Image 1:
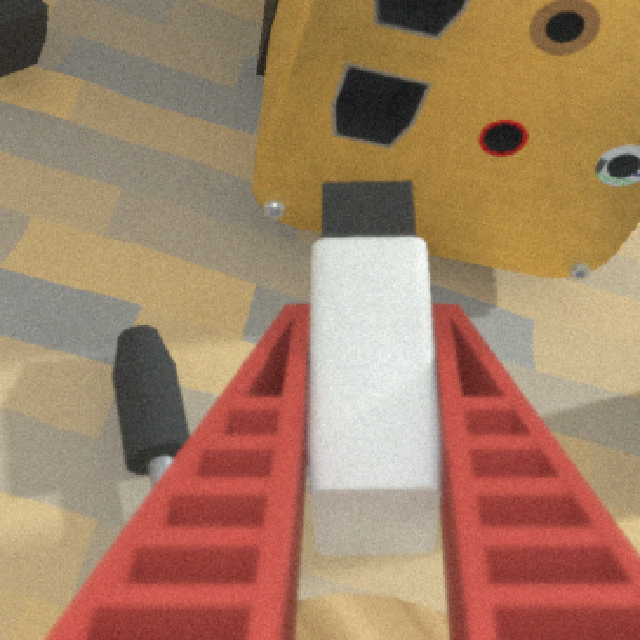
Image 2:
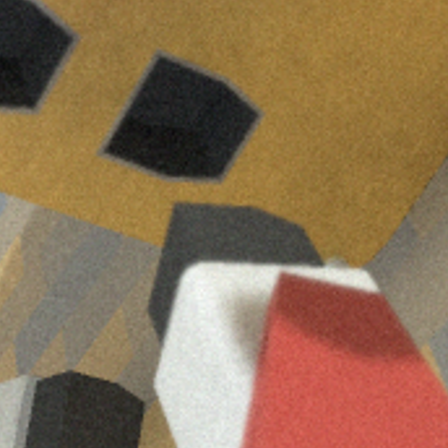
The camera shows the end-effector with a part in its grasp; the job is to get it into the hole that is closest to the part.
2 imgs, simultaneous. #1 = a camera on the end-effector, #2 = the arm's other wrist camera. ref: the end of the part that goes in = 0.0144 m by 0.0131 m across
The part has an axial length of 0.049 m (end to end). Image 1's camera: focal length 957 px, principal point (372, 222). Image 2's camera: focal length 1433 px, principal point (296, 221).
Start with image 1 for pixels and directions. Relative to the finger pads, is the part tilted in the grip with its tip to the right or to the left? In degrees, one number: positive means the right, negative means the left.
-1

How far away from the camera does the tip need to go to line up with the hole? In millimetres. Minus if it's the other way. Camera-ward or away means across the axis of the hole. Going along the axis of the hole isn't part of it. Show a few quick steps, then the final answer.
Image 1: tip at (367, 213), hole at (375, 108)
Image 2: tip at (226, 258), hole at (185, 126)
Let g be the gap along the axis, d the offset away from image 1's camera, and s the offset to the right in image 1
s ≈ -1.3 mm
In image 1 it looks 15.6 mm out along the axis: 0.66 g + 0.75 d = 15.6
In image 2 it looks -2.2 mm across the axis (right is positive): 0.82 d + 0.58 s = -2.2
Solving: g = 25.6 mm, d = -1.8 mm
So: 1.8

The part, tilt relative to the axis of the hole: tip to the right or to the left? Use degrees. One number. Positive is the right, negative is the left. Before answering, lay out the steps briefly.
Tip at (367, 213)
30 mm back along its center line: (371, 384)
If it were straight, that would be at (366, 382)
The difference has a component of 5.2 px to the right
At about 7.68 px/mm, that's 5.2 / 7.68 = 0.7 mm
Its tail end leans asin(0.7 / 30) = 1° that way, so its tip points to the left
So: -1

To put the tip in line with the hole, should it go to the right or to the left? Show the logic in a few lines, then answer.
Tip at (367, 213), hole at (375, 108)
Gap along the axis ≈ 25.8 mm
Pushed straight in, it lands at (368, 100)
Its miss has a component of 7.4 px to the left
Scale that way ≈ 5.89 px/mm
Offset = 7.4 / 5.89 = 1.3 mm
So: Right

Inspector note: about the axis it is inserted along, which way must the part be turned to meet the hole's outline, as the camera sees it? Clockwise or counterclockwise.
clockwise

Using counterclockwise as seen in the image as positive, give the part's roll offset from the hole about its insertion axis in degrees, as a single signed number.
17
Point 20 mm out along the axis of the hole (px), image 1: (375, 193)
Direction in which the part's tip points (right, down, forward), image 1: [-0.02, -0.75, 0.66]
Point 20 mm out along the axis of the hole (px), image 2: (230, 219)
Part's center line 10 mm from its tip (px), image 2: (254, 314)
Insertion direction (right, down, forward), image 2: [-0.30, -0.54, 0.78]
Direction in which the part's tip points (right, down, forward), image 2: [-0.31, -0.53, 0.79]
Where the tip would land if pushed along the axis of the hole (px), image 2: (169, 134)
